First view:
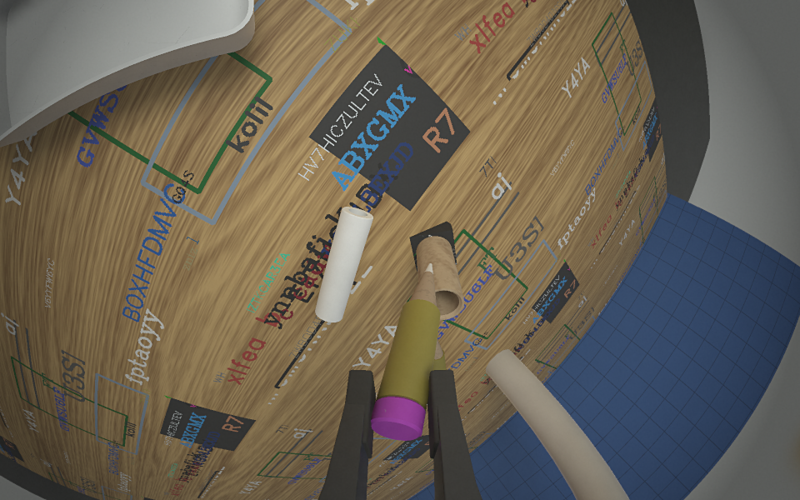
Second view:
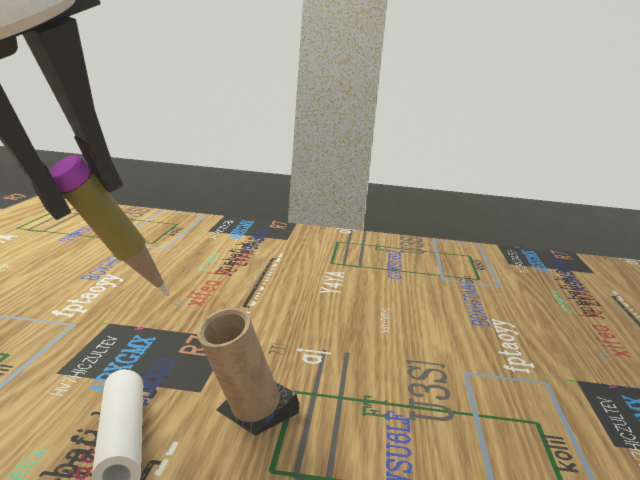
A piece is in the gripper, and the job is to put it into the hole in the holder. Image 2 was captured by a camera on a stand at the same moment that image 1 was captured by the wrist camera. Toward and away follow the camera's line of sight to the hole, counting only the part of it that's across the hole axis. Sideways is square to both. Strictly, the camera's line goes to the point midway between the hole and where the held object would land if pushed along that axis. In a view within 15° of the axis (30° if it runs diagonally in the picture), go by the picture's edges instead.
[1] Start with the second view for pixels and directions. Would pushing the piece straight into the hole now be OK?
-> No. Swing the piece's rear end 11° right, pivoting on its leading end. Shift the piece 20.7 mm right and 37.6 mm to the near side. Then guide it straight in.
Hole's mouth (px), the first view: (442, 305)
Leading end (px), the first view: (430, 264)
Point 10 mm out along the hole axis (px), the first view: (443, 315)
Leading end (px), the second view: (168, 295)
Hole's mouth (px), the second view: (223, 326)
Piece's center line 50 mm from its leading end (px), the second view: (120, 236)
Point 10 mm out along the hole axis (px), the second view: (218, 313)
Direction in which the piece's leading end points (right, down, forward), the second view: [0.37, 0.69, 0.62]
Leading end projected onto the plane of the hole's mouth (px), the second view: (173, 305)
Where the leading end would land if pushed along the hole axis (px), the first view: (429, 255)
